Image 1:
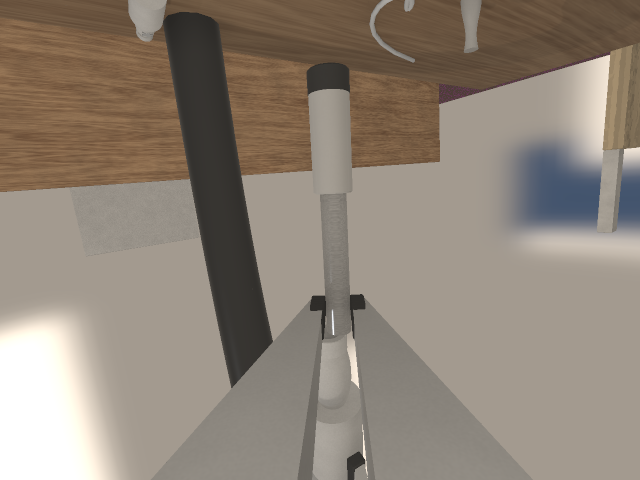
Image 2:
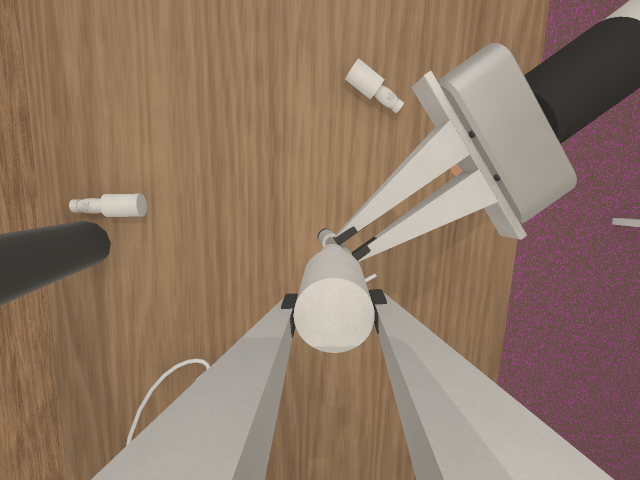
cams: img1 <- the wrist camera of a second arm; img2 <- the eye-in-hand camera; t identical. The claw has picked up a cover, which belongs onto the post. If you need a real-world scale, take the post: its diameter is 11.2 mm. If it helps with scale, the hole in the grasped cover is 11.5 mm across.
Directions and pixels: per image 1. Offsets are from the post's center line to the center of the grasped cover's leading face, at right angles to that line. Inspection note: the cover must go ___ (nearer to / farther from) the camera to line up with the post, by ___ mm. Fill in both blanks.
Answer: Nearer to, 6.6 mm

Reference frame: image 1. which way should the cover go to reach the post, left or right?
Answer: right

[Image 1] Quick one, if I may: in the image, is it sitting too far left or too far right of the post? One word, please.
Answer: left

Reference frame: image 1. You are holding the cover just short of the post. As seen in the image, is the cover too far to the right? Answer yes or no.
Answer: No

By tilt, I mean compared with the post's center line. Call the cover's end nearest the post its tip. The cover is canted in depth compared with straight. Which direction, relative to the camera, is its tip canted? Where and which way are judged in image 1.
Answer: Toward the camera

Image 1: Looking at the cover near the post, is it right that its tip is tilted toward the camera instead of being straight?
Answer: Yes

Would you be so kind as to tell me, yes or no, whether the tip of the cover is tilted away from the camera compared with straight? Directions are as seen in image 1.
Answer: No
